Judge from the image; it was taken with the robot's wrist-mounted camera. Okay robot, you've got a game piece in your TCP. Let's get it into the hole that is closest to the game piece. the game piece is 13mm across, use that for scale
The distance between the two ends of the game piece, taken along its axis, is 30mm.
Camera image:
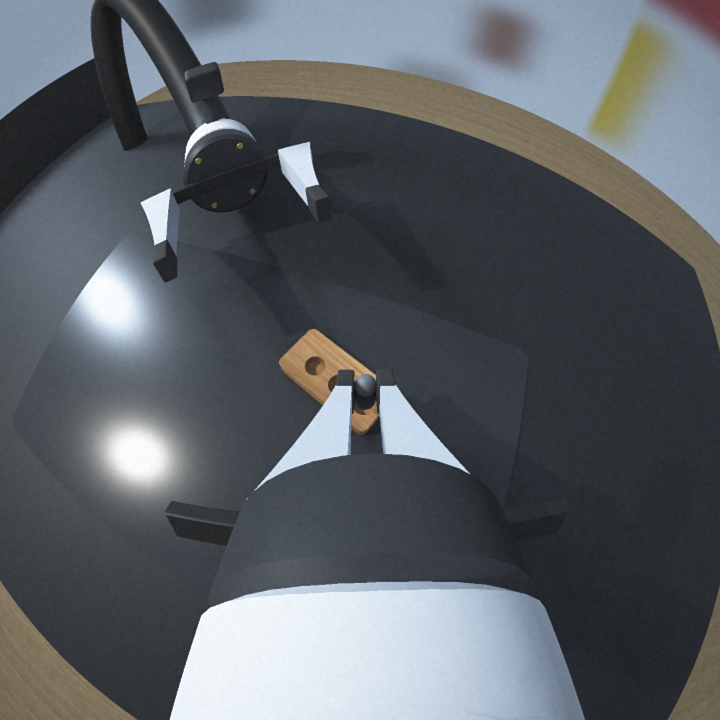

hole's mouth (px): [363, 404]
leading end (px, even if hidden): [364, 399]
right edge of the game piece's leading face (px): [374, 401]
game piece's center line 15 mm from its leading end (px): [365, 390]
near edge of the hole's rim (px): [360, 414]
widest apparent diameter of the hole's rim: 22 px
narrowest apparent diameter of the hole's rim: 21 px
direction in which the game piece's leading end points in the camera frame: [0.00, 0.42, 0.91]
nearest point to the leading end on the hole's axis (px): [364, 399]
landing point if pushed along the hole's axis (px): [363, 404]
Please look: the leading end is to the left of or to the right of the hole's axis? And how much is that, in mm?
0.0 mm
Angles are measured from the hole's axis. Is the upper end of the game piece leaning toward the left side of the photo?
Yes
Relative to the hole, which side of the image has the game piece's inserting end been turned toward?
Right
